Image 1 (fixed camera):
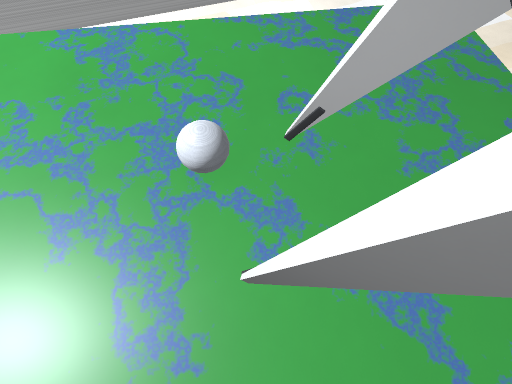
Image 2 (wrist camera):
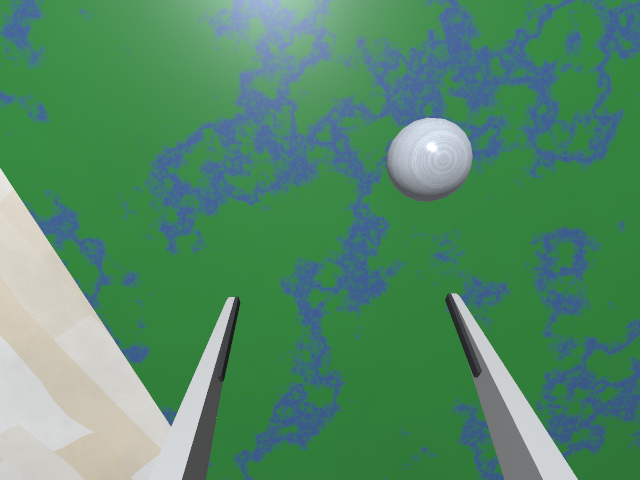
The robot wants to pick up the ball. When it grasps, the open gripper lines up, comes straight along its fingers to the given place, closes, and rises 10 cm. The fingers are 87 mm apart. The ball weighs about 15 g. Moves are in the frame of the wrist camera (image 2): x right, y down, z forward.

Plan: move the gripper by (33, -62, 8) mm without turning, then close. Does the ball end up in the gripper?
Yes

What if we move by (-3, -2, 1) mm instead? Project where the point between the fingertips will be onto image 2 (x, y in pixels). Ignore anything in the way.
(335, 292)

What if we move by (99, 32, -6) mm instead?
(588, 379)

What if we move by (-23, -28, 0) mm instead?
(289, 231)
